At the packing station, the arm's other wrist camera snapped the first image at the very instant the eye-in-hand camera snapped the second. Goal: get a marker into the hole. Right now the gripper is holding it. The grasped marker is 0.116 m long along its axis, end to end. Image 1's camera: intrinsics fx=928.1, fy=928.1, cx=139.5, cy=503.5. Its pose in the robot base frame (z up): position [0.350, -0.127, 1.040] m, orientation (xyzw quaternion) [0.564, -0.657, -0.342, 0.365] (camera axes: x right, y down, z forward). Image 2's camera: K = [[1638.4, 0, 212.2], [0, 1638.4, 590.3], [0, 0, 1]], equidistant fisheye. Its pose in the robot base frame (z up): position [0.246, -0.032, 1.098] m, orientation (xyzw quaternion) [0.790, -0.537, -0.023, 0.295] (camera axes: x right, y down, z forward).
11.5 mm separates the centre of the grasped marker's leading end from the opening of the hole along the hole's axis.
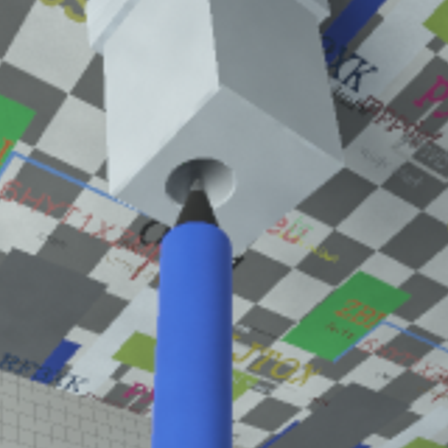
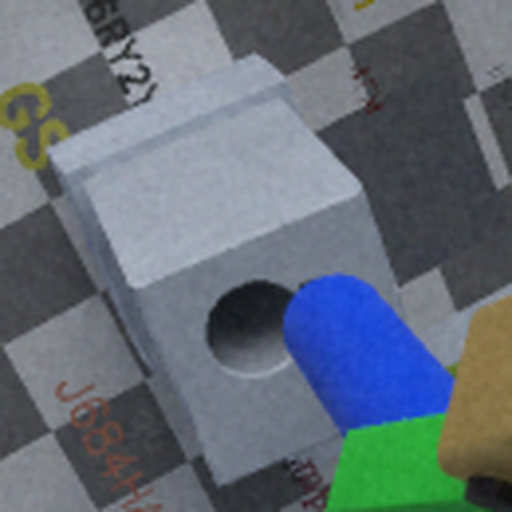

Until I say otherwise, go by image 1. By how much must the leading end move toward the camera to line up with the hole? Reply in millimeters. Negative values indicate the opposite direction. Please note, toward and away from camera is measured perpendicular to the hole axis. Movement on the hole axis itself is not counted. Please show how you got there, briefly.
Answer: Image 1: leading end at (197, 181), hole at (200, 185)
Image 2: leading end at (304, 285), hole at (256, 329)
Let g be the gap along the axis, d the offset away from image 1's camera, and s the offset to the right in image 1
s ≈ -0.6 mm
In image 1 it looks -0.9 mm out along the axis: 0.71 g + 0.71 d = -0.9
In image 2 it looks 9.9 mm across the axis (right is positive): -0.8 d + 0.6 s = 9.9
Solving: g = 11.6 mm, d = -12.8 mm
So: -12.8

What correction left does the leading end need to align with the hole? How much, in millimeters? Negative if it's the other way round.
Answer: -0.6

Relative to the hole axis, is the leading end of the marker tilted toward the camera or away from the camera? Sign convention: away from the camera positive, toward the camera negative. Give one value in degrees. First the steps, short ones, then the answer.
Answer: Leading end at (197, 181)
50 mm back along its center line: (193, 356)
If it were straight, that would be at (215, 365)
The difference has a component of 9.8 px toward the camera
At about 2.87 px/mm, that's 9.8 / 2.87 = 3.4 mm
Its rear end leans asin(3.4 / 50) = 4° that way, so its leading end points away from the camera
So: +4

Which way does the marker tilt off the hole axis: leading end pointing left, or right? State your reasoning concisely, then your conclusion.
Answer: Leading end at (197, 181)
50 mm back along its center line: (193, 356)
If it were straight, that would be at (215, 365)
The difference has a component of 20.5 px left
At about 4.99 px/mm, that's 20.5 / 4.99 = 4.1 mm
Its rear end leans asin(4.1 / 50) = 5° that way, so its leading end points right
So: Right
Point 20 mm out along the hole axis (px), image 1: (206, 249)
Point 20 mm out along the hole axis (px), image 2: (286, 380)
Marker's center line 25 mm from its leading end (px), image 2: (342, 334)
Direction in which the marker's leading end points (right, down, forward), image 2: [-0.16, -0.45, 0.88]
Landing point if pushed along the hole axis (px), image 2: (286, 259)
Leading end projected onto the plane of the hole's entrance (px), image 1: (194, 145)

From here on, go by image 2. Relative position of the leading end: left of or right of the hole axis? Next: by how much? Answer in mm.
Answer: 4.8 mm right

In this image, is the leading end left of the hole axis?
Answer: No

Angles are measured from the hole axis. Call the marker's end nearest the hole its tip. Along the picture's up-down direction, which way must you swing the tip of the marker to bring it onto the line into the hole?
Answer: Upward

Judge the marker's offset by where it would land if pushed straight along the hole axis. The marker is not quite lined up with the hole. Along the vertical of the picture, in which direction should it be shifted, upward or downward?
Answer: Downward

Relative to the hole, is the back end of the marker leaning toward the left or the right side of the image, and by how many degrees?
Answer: Toward the left side, 3 degrees

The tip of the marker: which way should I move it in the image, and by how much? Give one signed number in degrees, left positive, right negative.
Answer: 3°
